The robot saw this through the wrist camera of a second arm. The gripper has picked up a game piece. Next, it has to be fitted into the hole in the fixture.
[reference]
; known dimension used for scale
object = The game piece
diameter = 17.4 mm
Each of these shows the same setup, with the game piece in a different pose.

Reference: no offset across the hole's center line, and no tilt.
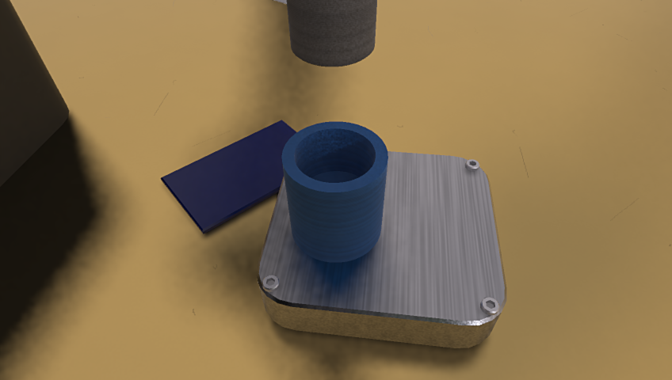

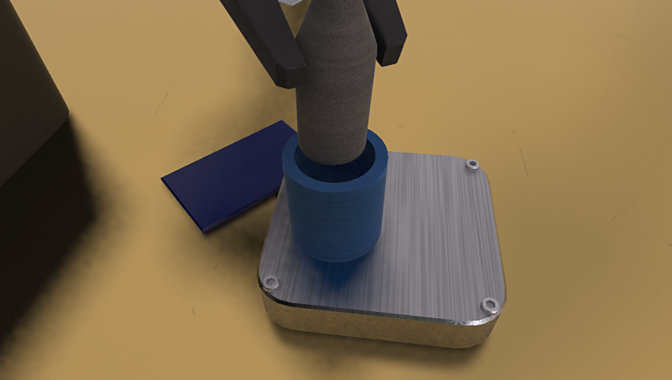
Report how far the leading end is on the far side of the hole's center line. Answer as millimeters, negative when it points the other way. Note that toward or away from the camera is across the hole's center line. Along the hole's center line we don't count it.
2.6
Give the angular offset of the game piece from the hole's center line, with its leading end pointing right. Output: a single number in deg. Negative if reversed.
-3
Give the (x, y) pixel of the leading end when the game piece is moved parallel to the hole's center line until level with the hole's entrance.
(332, 147)
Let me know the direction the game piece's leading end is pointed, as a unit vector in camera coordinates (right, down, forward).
[-0.03, 0.63, 0.78]
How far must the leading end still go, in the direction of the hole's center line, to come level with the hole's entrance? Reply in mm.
2.0 mm

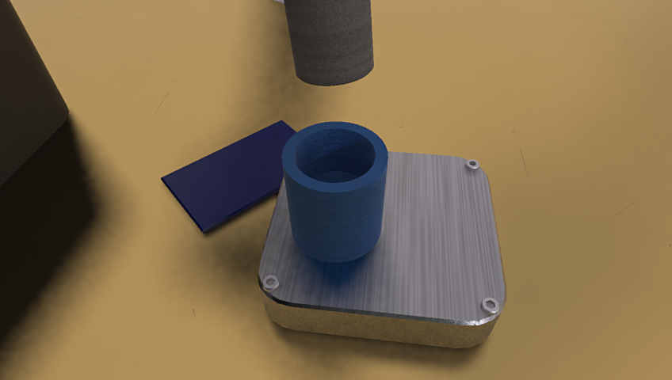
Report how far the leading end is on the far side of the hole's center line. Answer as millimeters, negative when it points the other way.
2.0
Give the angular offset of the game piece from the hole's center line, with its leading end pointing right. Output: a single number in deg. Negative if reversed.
5
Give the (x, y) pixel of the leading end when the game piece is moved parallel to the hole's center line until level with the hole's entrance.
(336, 148)
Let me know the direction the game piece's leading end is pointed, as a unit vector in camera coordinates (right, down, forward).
[0.10, 0.79, 0.61]
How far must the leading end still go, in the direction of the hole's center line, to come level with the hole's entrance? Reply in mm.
23.1 mm
